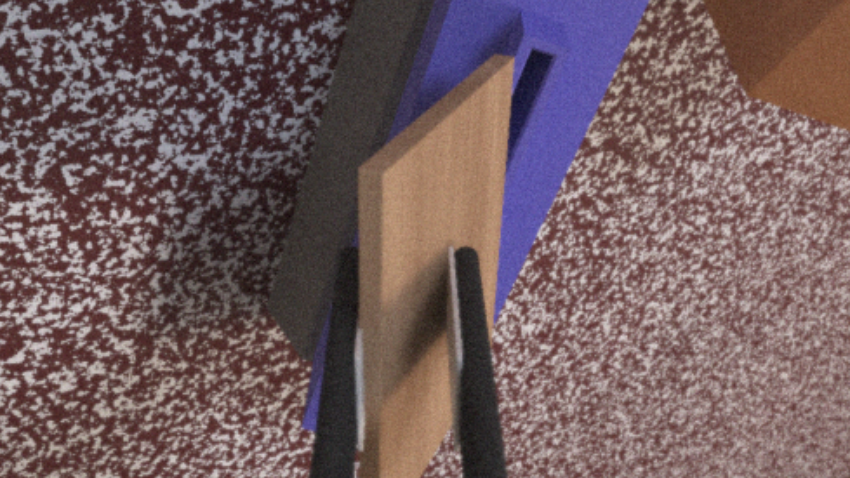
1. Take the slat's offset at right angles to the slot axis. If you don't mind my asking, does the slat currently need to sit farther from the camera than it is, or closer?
closer
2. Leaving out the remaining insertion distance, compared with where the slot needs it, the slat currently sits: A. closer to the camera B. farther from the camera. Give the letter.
B
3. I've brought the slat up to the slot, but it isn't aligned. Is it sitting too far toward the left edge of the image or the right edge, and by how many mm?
The right edge, 1.9 mm
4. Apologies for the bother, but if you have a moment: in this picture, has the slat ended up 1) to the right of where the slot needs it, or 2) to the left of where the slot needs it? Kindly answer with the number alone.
1
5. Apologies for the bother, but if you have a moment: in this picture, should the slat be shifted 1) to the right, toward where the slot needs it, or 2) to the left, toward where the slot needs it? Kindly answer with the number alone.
2
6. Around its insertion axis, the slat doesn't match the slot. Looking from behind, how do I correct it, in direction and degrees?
Clockwise by 18°
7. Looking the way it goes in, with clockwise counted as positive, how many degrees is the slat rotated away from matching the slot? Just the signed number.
-18
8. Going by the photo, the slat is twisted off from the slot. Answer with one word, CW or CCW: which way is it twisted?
CCW
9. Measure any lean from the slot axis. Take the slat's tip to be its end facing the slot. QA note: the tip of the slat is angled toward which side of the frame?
Right
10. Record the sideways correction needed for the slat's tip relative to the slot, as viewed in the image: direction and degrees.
Left, 19°
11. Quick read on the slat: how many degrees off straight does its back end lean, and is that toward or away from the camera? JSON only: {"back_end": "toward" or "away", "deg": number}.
{"back_end": "toward", "deg": 9}
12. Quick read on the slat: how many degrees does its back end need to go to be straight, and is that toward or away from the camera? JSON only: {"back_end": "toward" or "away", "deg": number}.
{"back_end": "away", "deg": 9}
